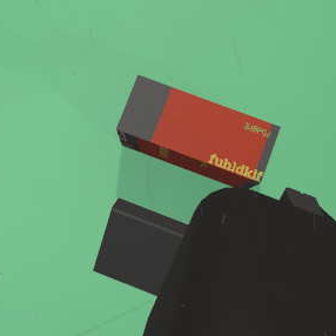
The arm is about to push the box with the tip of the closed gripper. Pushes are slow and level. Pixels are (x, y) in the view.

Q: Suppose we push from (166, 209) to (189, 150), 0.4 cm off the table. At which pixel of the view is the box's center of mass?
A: (194, 136)

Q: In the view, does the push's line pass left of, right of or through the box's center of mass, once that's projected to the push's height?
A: Through it

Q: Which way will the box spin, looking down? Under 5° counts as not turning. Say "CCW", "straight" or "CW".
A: straight
